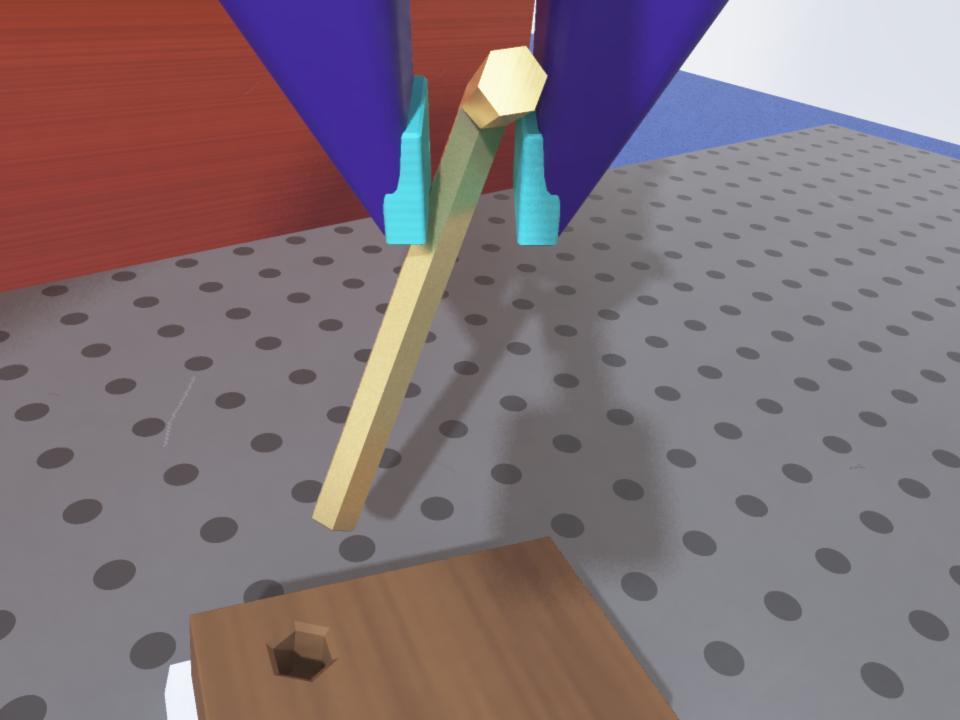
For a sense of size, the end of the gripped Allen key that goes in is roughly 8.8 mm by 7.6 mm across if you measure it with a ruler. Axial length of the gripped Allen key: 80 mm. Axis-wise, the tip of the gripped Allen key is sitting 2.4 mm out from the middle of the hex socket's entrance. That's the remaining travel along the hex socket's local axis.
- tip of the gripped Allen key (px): x=333, y=521
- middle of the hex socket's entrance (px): x=302, y=650
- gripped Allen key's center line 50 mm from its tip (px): x=431, y=255
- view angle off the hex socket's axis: 38°
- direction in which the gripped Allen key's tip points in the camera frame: [-0.36, 0.92, 0.18]
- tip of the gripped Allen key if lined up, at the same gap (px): x=303, y=639
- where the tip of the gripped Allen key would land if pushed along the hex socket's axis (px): x=332, y=531
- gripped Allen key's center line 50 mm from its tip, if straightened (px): x=359, y=262

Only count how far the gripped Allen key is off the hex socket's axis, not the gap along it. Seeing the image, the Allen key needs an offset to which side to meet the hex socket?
The left

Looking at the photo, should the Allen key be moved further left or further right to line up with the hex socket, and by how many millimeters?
Further left, 3 mm

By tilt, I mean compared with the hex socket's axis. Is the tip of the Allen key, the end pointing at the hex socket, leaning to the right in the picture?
No

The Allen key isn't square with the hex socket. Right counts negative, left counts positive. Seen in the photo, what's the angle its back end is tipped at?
-14°

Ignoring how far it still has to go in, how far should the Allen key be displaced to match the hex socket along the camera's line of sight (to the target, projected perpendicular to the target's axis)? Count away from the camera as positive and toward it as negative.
-25 mm

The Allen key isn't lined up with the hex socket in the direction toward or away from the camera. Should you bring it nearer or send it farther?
Nearer

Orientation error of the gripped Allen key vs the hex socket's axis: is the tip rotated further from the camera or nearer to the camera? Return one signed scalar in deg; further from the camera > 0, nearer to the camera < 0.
-17

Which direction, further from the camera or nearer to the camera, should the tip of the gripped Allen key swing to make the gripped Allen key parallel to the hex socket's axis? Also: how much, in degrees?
further, 17°

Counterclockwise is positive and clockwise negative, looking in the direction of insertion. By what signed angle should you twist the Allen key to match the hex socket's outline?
+24°
